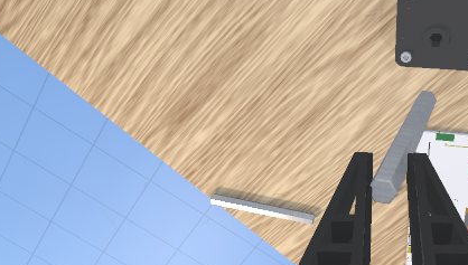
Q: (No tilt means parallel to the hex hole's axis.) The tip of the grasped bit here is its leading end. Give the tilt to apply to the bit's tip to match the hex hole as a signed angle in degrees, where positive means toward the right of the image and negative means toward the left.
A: -7°

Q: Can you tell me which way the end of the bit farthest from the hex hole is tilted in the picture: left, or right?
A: Left

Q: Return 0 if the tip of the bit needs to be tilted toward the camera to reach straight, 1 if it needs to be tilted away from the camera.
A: 0

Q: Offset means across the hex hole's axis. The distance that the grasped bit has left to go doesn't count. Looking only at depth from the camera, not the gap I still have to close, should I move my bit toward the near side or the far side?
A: Toward the far side.

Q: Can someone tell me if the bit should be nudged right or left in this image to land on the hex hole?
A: It should be nudged right.

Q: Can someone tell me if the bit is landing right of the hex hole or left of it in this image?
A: It's landing left of it.
